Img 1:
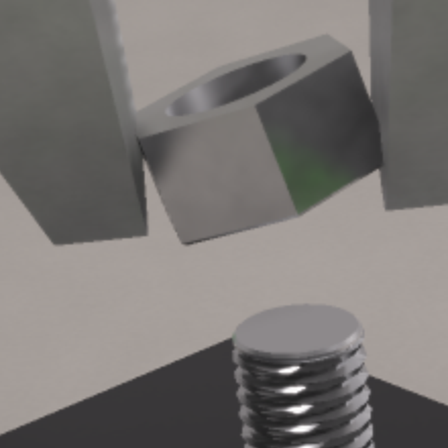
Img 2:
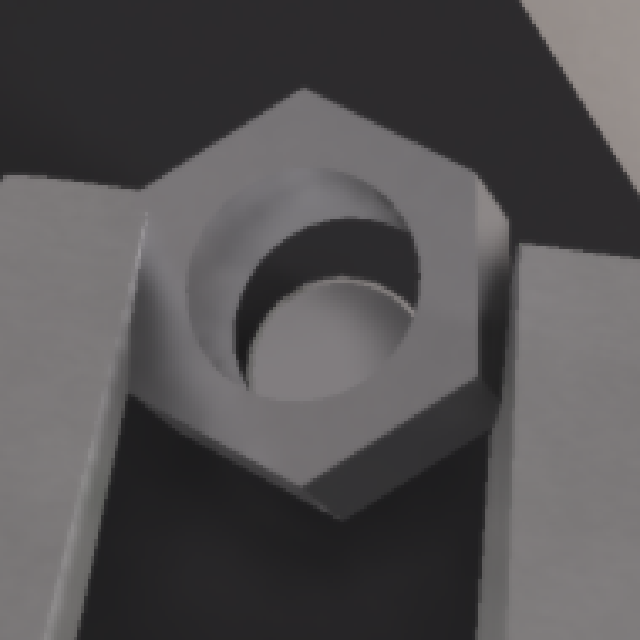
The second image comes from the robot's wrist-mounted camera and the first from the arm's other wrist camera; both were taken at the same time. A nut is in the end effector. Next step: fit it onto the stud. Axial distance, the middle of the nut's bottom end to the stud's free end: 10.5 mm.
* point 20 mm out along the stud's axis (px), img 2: (353, 321)
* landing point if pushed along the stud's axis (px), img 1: (291, 324)
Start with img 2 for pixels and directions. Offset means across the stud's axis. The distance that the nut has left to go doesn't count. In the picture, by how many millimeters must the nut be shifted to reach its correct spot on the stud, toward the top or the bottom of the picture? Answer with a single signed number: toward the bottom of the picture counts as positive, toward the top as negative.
+0.9 mm
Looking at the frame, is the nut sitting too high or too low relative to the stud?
Too high
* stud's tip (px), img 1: (296, 328)
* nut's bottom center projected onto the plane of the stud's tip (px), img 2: (339, 354)
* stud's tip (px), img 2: (343, 372)
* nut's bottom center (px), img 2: (344, 328)
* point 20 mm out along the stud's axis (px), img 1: (269, 69)
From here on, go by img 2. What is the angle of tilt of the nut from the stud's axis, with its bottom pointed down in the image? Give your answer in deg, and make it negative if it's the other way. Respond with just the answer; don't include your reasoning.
7
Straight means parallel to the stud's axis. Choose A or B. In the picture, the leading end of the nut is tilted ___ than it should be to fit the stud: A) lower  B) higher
A
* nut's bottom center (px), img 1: (277, 191)
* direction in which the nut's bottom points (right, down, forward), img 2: [0.22, 0.32, 0.92]
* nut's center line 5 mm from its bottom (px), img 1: (253, 128)
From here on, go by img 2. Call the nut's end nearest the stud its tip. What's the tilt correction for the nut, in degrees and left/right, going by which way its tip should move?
14° left
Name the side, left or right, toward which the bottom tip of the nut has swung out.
right
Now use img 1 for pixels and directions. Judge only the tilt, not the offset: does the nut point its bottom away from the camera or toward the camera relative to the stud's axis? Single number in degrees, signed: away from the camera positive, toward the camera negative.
-5
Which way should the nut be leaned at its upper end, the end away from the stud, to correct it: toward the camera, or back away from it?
Toward the camera
